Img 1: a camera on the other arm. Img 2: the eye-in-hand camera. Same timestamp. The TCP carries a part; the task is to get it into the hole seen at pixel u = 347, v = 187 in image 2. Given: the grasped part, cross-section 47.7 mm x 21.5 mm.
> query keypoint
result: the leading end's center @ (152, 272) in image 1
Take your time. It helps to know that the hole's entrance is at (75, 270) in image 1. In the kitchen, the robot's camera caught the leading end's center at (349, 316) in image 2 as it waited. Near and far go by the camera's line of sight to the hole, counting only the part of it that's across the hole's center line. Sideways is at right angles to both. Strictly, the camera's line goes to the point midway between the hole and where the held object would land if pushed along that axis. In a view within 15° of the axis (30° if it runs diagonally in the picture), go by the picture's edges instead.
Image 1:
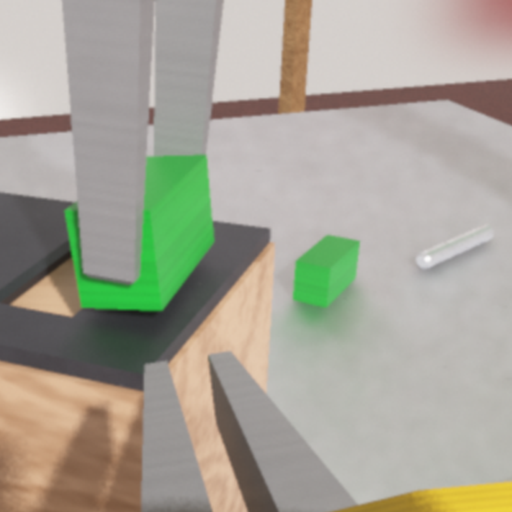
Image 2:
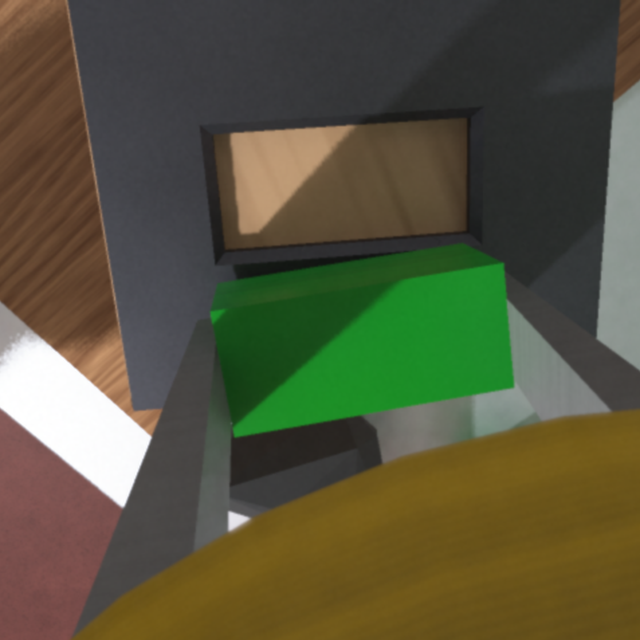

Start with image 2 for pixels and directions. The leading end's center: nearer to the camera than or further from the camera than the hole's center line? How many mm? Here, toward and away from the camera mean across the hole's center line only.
further, 22 mm

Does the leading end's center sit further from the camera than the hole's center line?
yes

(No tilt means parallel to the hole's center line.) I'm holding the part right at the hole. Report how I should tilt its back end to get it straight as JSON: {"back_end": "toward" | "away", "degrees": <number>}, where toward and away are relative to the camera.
{"back_end": "away", "degrees": 5}

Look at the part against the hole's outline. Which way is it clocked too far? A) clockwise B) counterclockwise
B

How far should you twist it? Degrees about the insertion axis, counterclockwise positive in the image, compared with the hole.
-5

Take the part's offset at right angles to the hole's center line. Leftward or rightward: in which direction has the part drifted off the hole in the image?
Leftward
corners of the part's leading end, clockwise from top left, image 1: (144, 241), (214, 241), (161, 310), (81, 307)
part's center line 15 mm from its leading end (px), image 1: (145, 218)
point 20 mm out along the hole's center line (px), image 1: (70, 201)
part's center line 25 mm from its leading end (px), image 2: (367, 351)
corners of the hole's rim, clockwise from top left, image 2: (211, 135), (473, 118), (472, 235), (224, 255)
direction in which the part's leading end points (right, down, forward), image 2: [-0.10, -0.24, 0.97]
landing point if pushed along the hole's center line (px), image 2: (346, 310)
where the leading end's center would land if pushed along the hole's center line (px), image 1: (152, 284)

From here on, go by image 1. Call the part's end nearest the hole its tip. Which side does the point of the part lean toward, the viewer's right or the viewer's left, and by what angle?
The viewer's right, 5°

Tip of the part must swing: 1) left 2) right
1
